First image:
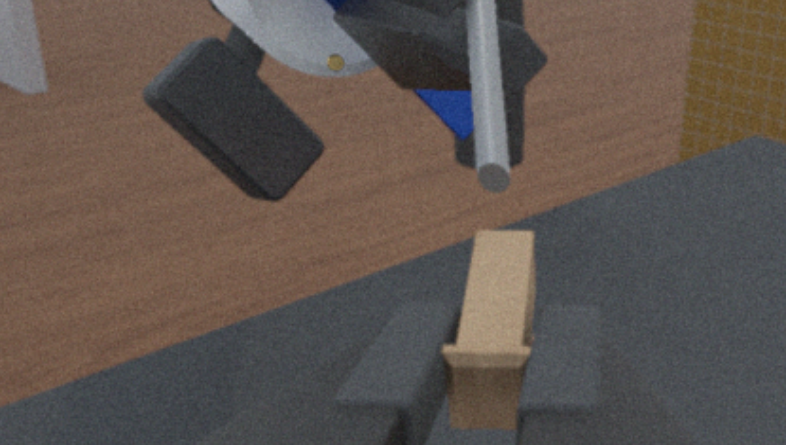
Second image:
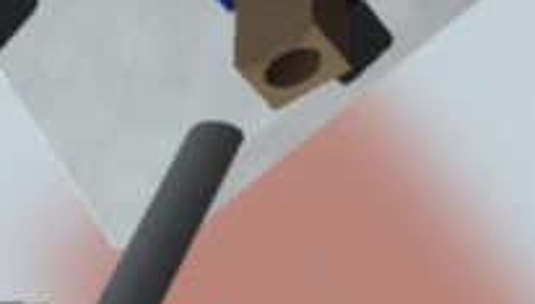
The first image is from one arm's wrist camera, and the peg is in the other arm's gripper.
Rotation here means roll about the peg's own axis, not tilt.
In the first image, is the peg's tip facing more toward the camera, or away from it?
Toward
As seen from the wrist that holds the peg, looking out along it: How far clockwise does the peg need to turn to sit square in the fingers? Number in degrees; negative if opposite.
27.3
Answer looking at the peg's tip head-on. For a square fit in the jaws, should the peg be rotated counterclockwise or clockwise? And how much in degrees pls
Counterclockwise, 27.3°
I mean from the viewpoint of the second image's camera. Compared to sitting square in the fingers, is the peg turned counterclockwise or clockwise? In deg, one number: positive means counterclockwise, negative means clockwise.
27.3
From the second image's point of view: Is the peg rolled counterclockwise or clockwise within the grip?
Counterclockwise
